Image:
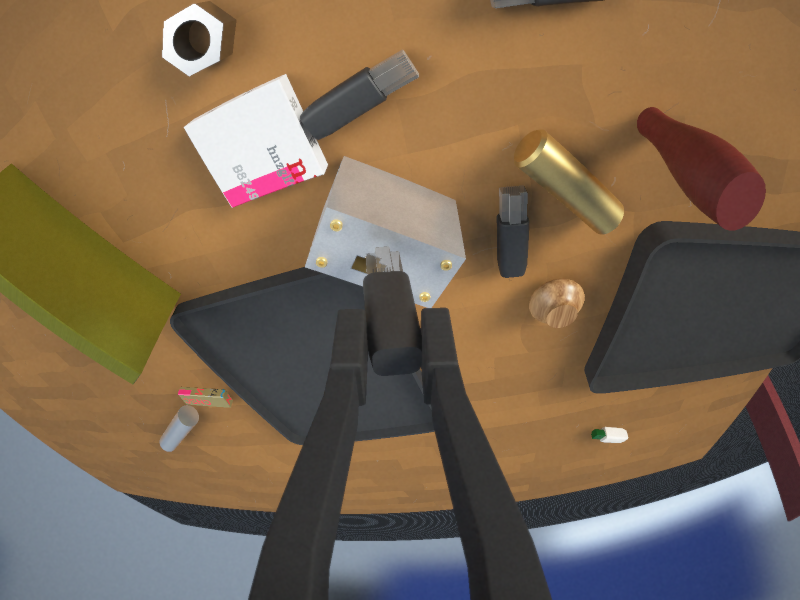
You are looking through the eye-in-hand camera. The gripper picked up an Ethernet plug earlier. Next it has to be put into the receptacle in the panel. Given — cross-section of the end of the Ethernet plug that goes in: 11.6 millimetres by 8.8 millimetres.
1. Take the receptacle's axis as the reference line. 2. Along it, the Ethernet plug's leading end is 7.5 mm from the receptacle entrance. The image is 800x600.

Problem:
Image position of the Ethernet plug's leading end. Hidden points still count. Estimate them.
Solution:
x=382, y=259
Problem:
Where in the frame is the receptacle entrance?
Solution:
x=368, y=266
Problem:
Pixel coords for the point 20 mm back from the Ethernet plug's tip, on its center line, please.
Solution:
x=387, y=295
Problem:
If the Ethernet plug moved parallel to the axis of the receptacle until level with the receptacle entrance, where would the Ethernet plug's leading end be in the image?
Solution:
x=383, y=246
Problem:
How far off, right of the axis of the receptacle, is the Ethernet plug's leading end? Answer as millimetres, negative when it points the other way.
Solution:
5
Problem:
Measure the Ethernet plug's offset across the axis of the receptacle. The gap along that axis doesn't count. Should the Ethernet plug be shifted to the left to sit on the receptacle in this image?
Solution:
Yes
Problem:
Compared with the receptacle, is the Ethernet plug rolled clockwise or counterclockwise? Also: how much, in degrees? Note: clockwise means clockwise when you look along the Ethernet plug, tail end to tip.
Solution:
24 degrees counterclockwise
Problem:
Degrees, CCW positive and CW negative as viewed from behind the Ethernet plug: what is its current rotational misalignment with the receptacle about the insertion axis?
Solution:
24°
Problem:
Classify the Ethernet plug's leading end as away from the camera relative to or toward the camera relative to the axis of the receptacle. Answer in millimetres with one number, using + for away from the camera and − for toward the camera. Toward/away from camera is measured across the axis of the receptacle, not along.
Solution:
-10
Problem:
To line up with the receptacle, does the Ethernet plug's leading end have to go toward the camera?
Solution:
no
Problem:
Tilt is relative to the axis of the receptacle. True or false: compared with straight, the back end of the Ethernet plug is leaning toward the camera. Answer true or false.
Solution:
true
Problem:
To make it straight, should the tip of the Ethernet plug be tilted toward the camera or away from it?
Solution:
The tip should be tilted 5° toward the camera.
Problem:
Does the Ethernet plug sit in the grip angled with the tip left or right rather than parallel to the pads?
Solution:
left
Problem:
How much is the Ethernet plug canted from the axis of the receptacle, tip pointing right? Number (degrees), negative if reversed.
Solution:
-7
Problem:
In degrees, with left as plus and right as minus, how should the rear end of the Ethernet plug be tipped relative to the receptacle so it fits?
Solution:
+7°
